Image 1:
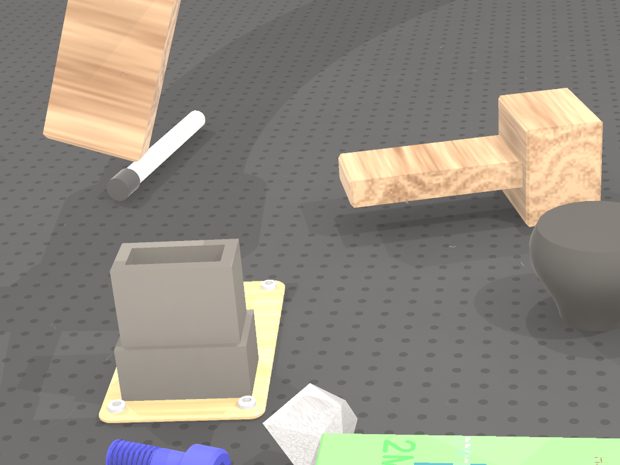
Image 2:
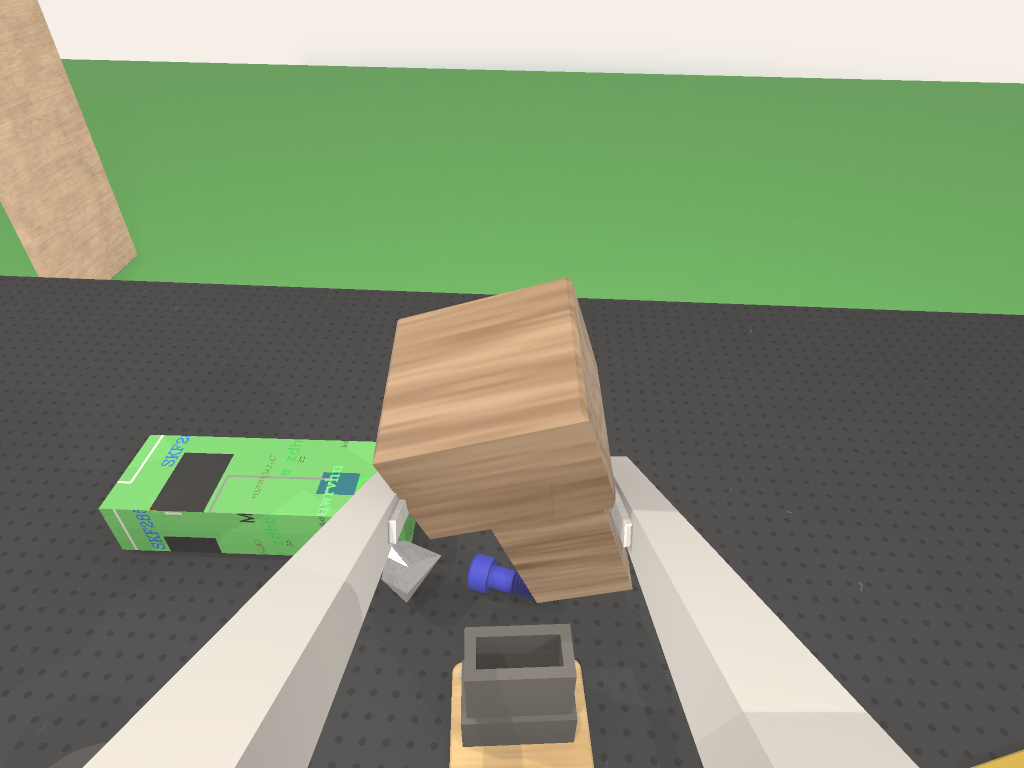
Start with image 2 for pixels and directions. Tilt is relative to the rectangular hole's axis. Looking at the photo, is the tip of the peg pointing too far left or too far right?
It's pointing too far right.
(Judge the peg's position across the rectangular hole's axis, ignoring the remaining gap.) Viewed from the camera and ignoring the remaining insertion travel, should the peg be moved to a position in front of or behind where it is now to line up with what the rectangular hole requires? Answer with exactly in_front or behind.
in_front
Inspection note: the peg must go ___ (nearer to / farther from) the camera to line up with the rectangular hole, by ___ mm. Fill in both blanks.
Nearer to, 4.8 mm
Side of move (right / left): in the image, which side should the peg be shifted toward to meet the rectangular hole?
Left
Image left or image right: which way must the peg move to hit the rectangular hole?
Image left
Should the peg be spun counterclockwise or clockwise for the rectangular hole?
Counterclockwise
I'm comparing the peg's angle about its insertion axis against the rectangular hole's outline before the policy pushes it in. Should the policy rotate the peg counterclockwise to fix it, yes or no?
Yes.
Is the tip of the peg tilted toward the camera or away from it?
away
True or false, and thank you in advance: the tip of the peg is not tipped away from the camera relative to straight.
False
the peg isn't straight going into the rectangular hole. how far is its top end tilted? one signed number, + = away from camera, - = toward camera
-10°
